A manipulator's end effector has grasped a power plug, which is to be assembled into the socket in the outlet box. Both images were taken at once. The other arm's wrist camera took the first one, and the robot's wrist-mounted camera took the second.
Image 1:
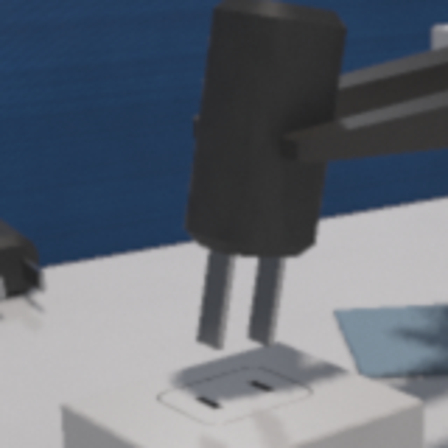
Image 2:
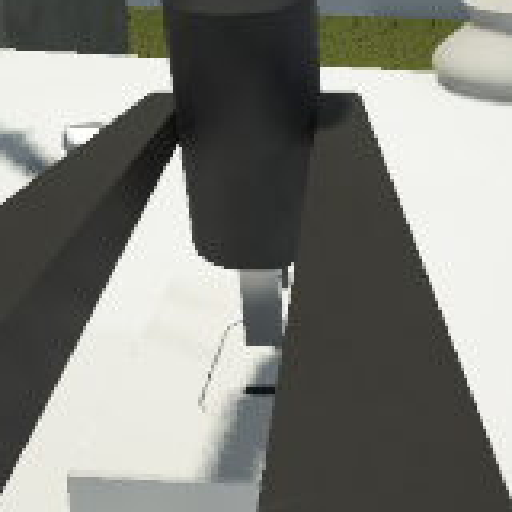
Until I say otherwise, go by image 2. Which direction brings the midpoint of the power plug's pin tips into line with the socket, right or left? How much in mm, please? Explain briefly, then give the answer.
Tip at x=269, y=314, socket at x=272, y=365
Gap along the axis ≈ 10.2 mm
Pushed straight in, it lands at x=270, y=366
Its miss has a component of 1.3 px left
Scale that way ≈ 5.75 px/mm
Offset = 1.3 / 5.75 = 0.2 mm
Answer: Right, 0.2 mm

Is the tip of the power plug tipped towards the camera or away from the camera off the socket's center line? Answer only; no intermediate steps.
Away

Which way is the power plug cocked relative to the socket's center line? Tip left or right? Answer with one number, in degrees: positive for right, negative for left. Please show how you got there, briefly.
Tip at x=269, y=314
50 mm back along its center line: x=247, y=55
If it were straight, that would be at x=261, y=32
The difference has a component of 13.7 px left
At about 6.69 px/mm, that's 13.7 / 6.69 = 2.0 mm
Its rear end leans asin(2.0 / 50) = 2° that way, so its tip points right
Answer: 2
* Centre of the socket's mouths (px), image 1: x=235, y=394
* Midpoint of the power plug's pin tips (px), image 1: x=235, y=344
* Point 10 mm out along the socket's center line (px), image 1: x=233, y=345
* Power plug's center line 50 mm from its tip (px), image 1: x=272, y=83
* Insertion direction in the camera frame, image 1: [0.01, 0.96, 0.28]
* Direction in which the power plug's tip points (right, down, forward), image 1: [-0.15, 0.98, 0.15]
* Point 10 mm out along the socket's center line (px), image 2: x=270, y=315
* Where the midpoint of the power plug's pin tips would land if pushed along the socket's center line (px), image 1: x=236, y=394

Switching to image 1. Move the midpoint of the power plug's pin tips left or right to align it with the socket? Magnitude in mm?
Left, 0.3 mm

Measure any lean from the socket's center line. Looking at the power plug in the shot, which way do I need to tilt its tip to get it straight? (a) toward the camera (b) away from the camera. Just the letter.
b

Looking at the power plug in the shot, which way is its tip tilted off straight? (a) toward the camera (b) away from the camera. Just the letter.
a
